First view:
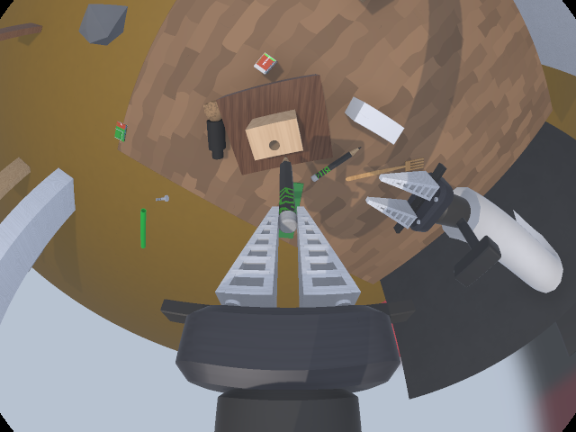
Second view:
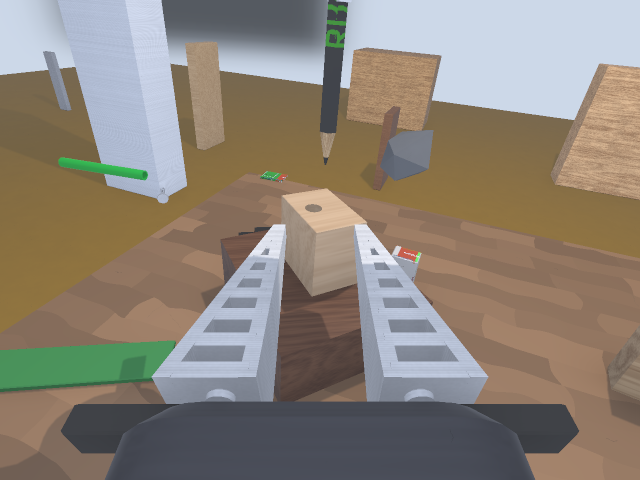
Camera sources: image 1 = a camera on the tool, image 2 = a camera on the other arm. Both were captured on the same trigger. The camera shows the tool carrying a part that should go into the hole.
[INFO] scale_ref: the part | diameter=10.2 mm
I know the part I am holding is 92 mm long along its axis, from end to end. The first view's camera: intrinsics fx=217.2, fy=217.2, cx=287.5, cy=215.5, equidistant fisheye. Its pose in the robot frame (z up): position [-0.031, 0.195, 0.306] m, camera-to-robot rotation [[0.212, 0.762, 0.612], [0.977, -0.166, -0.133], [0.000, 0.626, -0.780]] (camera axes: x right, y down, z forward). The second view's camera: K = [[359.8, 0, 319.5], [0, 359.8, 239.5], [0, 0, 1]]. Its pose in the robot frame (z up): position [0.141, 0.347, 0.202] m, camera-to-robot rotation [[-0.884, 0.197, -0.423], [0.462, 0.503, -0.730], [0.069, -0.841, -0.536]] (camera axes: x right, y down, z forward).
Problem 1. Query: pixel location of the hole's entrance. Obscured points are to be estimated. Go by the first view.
[274, 145]
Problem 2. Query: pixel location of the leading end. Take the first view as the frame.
[285, 156]
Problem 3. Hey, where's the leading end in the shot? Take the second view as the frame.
[325, 164]
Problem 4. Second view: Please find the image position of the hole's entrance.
[313, 208]
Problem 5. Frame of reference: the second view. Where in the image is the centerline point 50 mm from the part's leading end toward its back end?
[332, 68]
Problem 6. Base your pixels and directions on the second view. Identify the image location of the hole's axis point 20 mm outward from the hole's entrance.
[315, 179]
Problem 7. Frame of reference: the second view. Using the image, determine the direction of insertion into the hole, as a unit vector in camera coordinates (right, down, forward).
[-0.07, 0.84, 0.54]
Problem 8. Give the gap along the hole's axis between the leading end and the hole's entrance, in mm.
34 mm
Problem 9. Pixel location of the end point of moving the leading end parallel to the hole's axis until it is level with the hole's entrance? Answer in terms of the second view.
[321, 216]
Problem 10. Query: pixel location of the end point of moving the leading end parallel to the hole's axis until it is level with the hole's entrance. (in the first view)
[285, 143]
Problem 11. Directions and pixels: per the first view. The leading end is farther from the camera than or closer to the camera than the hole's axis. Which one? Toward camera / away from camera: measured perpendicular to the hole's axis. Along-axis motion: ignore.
Closer
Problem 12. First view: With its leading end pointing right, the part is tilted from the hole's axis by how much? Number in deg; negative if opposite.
-1
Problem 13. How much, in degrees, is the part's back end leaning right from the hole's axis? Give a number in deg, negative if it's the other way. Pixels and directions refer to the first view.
1
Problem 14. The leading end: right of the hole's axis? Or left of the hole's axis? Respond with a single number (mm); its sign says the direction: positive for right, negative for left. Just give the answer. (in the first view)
12
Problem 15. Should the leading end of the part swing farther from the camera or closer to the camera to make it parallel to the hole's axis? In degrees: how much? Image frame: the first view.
0 degrees
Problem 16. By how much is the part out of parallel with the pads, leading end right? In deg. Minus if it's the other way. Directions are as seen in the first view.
-1
